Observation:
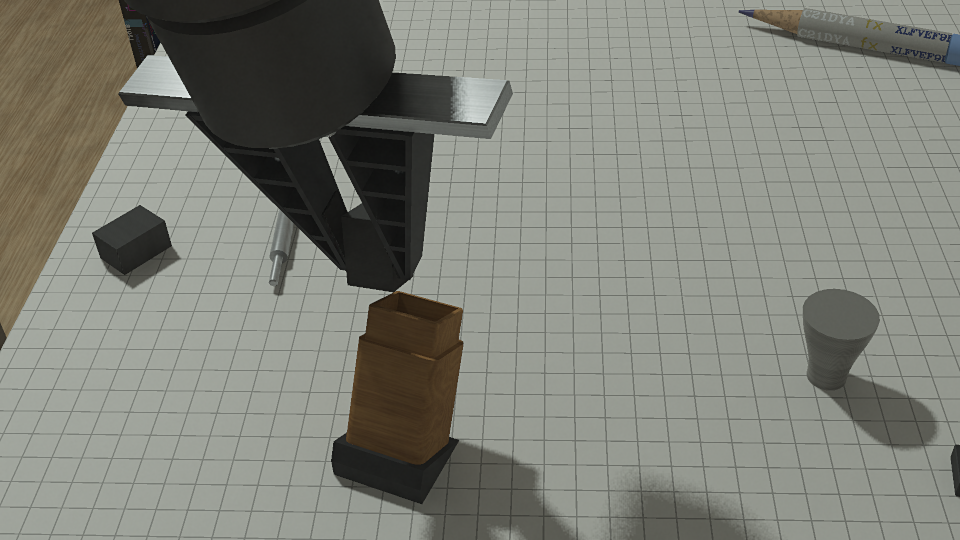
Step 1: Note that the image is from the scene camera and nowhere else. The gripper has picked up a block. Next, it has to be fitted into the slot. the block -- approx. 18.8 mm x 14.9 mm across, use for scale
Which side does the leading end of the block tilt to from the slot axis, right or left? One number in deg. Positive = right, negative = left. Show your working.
Leading end at (380, 281)
10 mm back along its center line: (378, 255)
If it were straight, that would be at (384, 254)
The difference has a component of 5.3 px left
At about 2.83 px/mm, that's 5.3 / 2.83 = 1.9 mm
Its tail end leans asin(1.9 / 10) = 11° that way, so its leading end points right
Final answer: +11
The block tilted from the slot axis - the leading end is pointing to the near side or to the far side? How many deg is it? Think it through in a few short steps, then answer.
Leading end at (380, 281)
10 mm back along its center line: (378, 255)
If it were straight, that would be at (384, 254)
The difference has a component of 0.9 px to the near side
At about 0.77 px/mm, that's 0.9 / 0.77 = 1.2 mm
Its tail end leans asin(1.2 / 10) = 7° that way, so its leading end points to the far side
Final answer: Far side, 7 deg
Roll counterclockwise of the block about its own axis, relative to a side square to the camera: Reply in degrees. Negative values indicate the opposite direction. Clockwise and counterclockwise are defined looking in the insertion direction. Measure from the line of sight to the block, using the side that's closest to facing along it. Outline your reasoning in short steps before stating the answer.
Across its leading end, its midline runs from (357, 277) to (403, 284)
Square to the camera, that would run from (354, 283) to (406, 279)
So it's rolled about 30° clockwise
Final answer: -30
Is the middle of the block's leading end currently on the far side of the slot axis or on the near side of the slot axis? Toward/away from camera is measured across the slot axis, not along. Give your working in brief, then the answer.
Leading end at (380, 281), slot at (416, 306)
Gap along the axis ≈ 5.8 mm
Pushed straight in, it lands at (378, 296)
Its miss has a component of 4.9 px to the far side
Scale that way ≈ 0.86 px/mm
Offset = 4.9 / 0.86 = 5.7 mm
Final answer: Far side
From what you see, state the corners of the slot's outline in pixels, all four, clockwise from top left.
(374, 304), (399, 292), (458, 308), (435, 321)
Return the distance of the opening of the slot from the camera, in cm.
40.3 cm
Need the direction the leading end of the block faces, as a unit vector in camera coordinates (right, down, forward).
[0.04, 0.92, 0.39]
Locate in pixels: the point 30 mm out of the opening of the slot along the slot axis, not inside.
(428, 225)
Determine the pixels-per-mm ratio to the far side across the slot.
0.9
